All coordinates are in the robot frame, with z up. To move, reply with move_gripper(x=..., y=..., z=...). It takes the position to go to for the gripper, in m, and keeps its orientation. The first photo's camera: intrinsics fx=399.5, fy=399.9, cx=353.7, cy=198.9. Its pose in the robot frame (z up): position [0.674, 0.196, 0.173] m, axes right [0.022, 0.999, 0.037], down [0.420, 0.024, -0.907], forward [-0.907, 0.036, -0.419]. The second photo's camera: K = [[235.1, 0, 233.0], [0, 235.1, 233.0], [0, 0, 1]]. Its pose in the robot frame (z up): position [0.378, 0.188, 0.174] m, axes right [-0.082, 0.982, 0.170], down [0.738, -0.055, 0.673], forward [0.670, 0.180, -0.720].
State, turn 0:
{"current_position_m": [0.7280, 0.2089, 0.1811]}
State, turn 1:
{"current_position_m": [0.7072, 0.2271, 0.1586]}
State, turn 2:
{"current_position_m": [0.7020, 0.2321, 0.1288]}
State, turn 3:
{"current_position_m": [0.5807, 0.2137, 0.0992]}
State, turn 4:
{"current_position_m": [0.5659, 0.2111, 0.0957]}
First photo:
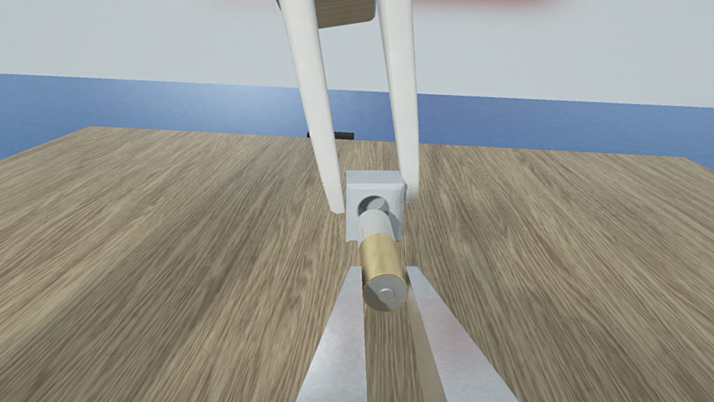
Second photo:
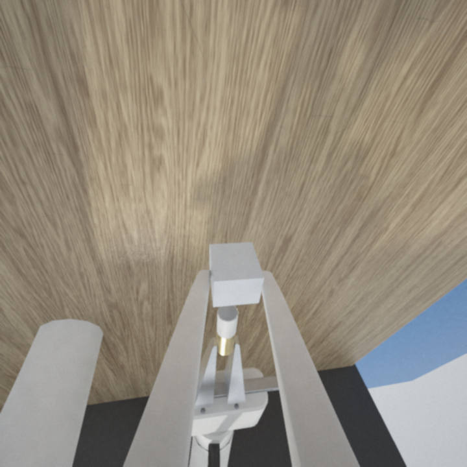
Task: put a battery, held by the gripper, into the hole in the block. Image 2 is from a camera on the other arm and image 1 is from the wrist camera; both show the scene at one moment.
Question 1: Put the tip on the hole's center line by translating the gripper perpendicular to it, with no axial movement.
move_gripper(x=0.5661, y=0.2129, z=0.0934)
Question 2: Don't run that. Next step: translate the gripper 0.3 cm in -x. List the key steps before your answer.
Now at [0.5659, 0.2111, 0.0957]
Move by [-0.0030, 0.0000, 0.0000]
x: 0.5659 - 0.0030 = 0.5629
y: 0.2111 + 0.0000 = 0.2111
z: 0.0957 + 0.0000 = 0.0957
So: move_gripper(x=0.5629, y=0.2111, z=0.0957)
